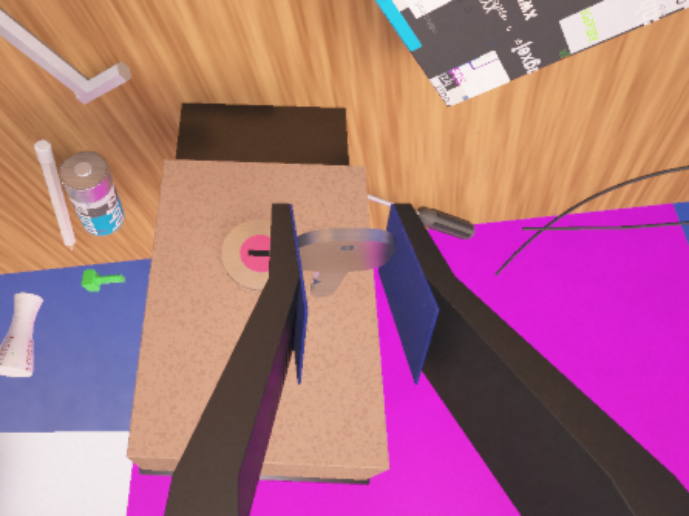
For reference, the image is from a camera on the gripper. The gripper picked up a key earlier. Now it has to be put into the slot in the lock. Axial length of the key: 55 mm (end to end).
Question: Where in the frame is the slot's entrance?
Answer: (260, 253)
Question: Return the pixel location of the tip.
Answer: (318, 293)
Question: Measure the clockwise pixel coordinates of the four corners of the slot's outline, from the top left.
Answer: (248, 249), (273, 250), (273, 256), (248, 255)
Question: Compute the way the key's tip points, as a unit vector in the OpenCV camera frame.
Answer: [0.00, 0.33, 0.94]
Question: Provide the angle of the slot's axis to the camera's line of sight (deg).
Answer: 27 degrees
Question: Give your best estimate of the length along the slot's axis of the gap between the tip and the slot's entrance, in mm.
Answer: 1.9 mm
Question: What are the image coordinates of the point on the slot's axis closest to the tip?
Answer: (261, 250)
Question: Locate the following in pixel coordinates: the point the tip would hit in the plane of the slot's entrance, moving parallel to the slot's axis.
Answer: (317, 296)
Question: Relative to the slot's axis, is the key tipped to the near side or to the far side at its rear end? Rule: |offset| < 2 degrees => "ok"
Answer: Near side
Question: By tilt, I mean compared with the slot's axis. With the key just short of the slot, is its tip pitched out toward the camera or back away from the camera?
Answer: Back away from the camera
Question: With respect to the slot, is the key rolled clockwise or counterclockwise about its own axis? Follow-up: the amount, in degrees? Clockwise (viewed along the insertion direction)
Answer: Counterclockwise, 2 degrees
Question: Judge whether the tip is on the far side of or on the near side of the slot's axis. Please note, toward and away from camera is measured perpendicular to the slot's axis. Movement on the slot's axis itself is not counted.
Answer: Near side
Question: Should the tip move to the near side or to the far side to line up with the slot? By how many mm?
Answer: Far side, 11.4 mm
